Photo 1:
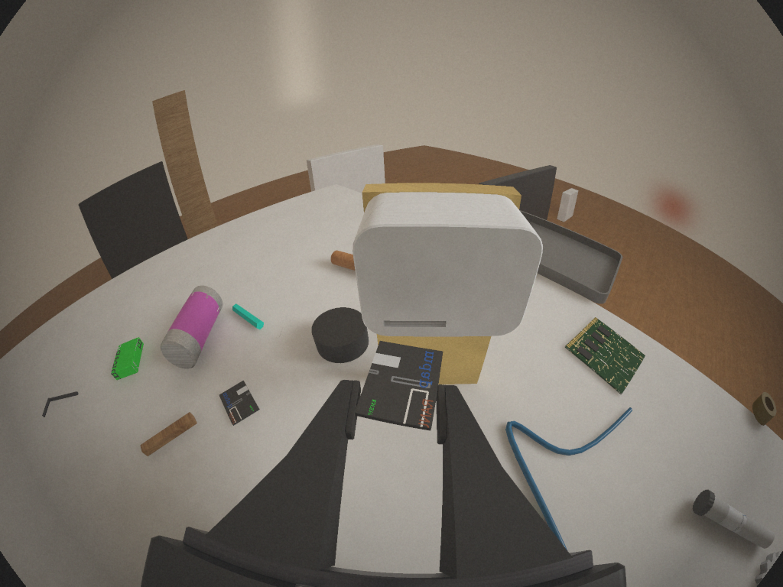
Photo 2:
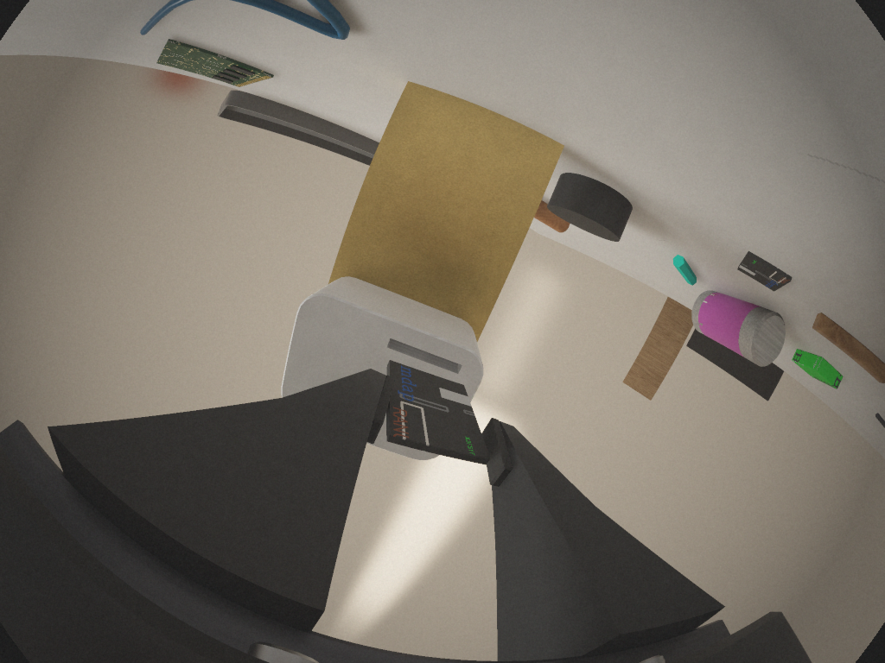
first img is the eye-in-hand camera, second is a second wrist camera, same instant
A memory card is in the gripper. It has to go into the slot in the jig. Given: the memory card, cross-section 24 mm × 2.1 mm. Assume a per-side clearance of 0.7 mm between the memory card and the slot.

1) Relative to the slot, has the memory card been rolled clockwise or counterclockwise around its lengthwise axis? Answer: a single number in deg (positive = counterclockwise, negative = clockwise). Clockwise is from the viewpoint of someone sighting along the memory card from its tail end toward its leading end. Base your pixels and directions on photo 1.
-3
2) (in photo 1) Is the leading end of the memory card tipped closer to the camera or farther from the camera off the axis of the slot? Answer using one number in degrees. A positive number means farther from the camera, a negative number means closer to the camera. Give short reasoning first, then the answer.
Leading end at (411, 347)
30 mm back along its center line: (393, 417)
If it were straight, that would be at (409, 419)
The difference has a component of 0.9 px closer to the camera
At about 1.42 px/mm, that's 0.9 / 1.42 = 0.6 mm
Its tail end leans asin(0.6 / 30) = 1° that way, so its leading end points farther from the camera
Answer: 1
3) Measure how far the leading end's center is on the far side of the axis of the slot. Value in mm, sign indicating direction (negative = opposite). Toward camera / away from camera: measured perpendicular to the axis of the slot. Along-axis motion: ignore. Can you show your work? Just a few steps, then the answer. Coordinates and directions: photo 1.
Photo 1: leading end at (411, 347), slot at (414, 324)
Photo 2: leading end at (426, 375), slot at (424, 356)
Let g be the gap along the axis, d the offset away from photo 1's camera, and s the offset to the right in photo 1
s ≈ -1.3 mm
In photo 1 it looks 8.8 mm out along the axis: 0.7 g + 0.71 d + 0.01 s = 8.8
In photo 2 it looks 5.5 mm out along the axis: 0.4 g - 0.89 d - 0.23 s = 5.5
Solving: g = 12.7 mm, d = -0.1 mm
Answer: -0.1
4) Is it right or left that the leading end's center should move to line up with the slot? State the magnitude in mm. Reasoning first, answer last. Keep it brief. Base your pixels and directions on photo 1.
Leading end at (411, 347), slot at (414, 324)
Gap along the axis ≈ 12.7 mm
Pushed straight in, it lands at (411, 323)
Its miss has a component of 3.2 px left
Scale that way ≈ 2.47 px/mm
Offset = 3.2 / 2.47 = 1.3 mm
Answer: 1.3 mm right
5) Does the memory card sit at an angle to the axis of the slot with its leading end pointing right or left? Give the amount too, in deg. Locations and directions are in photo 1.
9° right
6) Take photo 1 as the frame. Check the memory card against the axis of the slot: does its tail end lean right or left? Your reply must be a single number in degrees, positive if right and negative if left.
-9
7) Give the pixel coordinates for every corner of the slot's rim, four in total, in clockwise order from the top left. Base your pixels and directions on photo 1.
(383, 320), (446, 321), (445, 327), (383, 326)
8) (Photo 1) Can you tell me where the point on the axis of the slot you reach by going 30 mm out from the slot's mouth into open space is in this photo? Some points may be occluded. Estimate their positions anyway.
(414, 386)
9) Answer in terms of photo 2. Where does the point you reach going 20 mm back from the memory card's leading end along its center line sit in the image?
(434, 417)
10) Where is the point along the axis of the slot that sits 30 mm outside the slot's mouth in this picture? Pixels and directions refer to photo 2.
(418, 405)
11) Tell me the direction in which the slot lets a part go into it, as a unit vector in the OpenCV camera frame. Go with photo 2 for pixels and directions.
[0.00, -0.33, 0.94]
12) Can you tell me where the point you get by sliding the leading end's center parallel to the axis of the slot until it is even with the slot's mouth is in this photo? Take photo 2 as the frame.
(428, 358)
